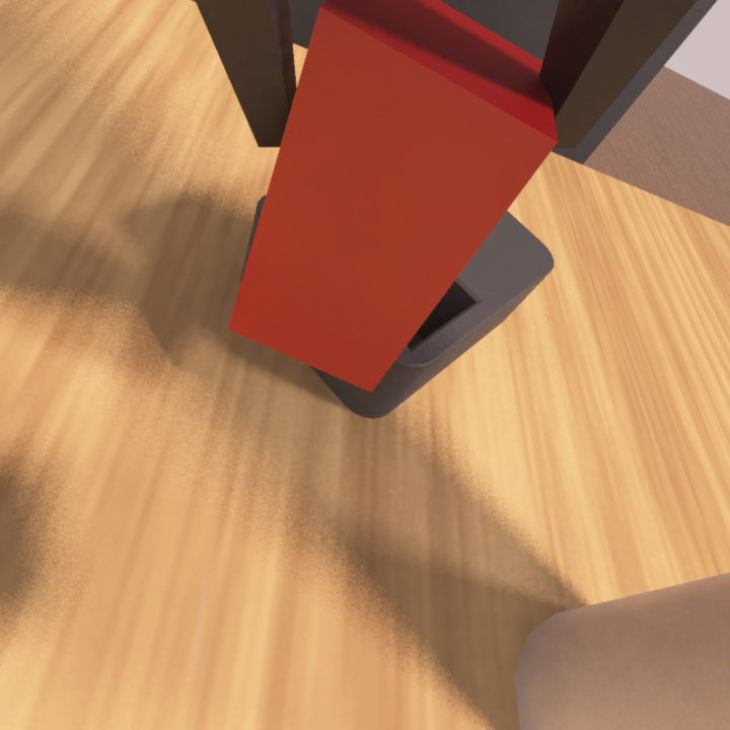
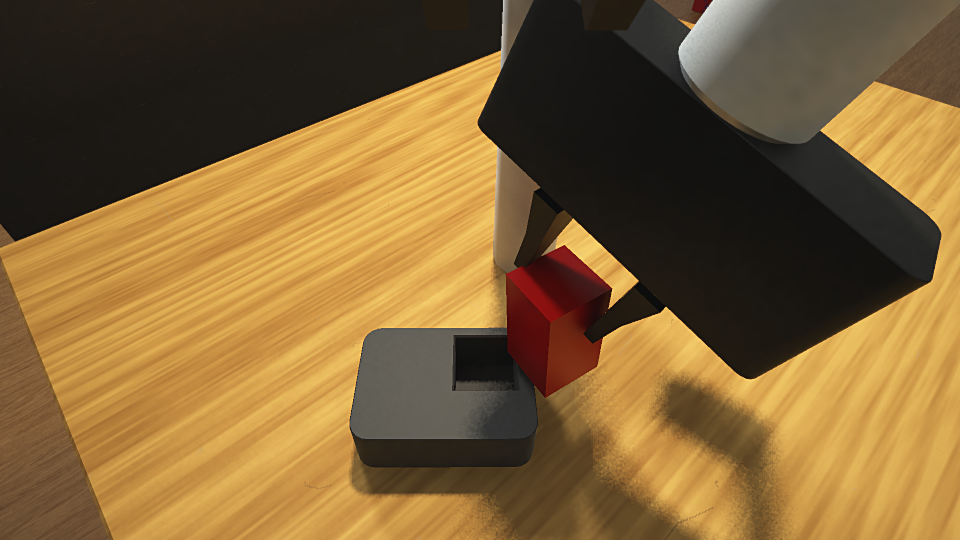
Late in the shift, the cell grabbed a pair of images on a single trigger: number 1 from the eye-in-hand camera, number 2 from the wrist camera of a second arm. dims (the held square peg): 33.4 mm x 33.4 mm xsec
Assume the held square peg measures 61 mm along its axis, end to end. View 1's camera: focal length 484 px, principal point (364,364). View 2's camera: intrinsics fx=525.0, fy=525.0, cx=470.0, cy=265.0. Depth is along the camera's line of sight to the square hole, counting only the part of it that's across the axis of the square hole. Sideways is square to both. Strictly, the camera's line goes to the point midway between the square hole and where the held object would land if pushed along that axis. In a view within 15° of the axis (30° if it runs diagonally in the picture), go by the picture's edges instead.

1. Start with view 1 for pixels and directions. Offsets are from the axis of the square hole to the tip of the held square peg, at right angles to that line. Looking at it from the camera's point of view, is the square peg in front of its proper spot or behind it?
front
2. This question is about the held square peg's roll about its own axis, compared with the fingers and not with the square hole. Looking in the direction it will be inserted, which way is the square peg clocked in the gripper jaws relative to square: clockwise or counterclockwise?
Clockwise
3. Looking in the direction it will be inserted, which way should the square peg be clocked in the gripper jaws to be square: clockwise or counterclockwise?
Counterclockwise
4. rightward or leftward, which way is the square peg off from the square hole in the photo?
leftward
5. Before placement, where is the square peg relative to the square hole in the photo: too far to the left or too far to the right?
It's too far to the left.
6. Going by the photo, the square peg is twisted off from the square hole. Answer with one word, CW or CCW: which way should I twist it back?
CW
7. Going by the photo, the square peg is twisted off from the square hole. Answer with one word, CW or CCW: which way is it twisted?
CCW
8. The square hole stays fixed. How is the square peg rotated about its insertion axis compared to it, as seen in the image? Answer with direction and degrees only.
counterclockwise 30.8 degrees
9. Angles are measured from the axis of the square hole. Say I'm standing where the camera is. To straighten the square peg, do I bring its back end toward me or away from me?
Toward
